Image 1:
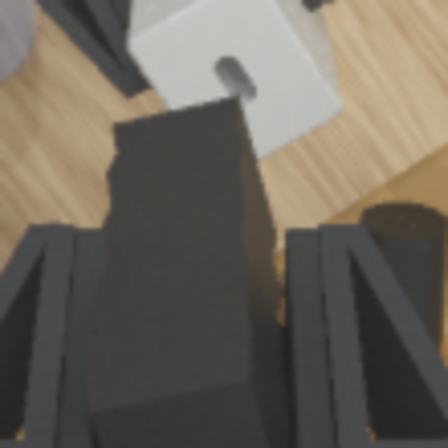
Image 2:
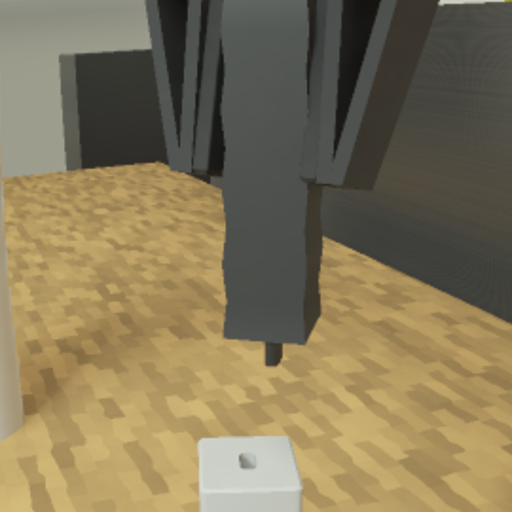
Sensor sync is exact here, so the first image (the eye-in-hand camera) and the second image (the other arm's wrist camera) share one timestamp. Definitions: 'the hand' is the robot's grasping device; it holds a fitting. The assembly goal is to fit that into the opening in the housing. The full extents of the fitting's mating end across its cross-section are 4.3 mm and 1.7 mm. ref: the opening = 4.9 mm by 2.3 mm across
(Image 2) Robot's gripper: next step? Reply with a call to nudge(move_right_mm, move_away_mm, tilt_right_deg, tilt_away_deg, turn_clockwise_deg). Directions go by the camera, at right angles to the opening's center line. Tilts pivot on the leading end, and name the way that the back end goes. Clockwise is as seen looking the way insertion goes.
nudge(-3.2, 1.1, 0, 0, -17)
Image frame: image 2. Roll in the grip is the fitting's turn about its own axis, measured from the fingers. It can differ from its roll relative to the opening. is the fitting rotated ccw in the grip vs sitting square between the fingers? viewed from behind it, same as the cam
yes
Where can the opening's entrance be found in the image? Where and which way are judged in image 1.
[235, 80]
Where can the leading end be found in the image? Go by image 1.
[195, 155]
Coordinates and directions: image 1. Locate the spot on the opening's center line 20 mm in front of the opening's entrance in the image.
[240, 179]
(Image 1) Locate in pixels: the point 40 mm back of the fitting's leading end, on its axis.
[194, 430]
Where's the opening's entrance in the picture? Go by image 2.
[248, 461]
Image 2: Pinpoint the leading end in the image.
[273, 361]
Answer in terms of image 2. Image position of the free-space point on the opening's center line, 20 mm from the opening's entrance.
[248, 318]
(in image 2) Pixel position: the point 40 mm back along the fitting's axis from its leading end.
[275, 35]
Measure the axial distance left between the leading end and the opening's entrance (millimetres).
14.7 mm
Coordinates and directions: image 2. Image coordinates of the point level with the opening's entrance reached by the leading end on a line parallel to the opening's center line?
[272, 465]
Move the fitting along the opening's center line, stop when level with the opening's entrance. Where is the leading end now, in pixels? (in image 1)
[196, 85]
